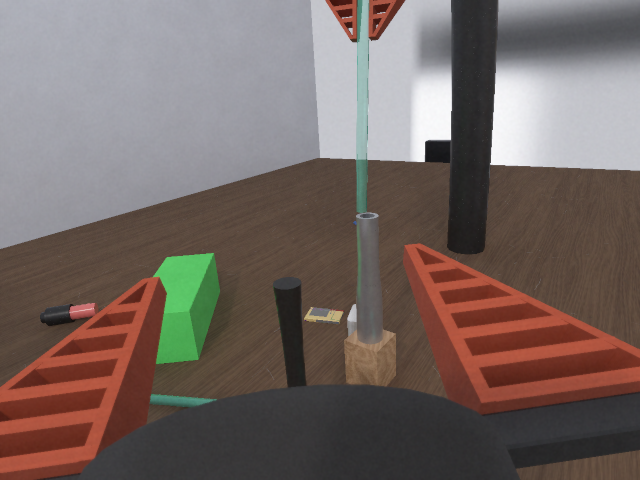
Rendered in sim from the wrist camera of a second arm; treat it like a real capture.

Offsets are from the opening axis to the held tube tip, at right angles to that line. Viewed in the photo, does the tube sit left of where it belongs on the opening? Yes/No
Yes
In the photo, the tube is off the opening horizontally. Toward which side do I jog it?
The right side
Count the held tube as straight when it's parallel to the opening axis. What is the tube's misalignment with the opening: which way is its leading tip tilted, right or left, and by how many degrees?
Left, 2 degrees
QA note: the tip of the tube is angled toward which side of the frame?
Left
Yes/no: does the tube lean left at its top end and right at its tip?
no
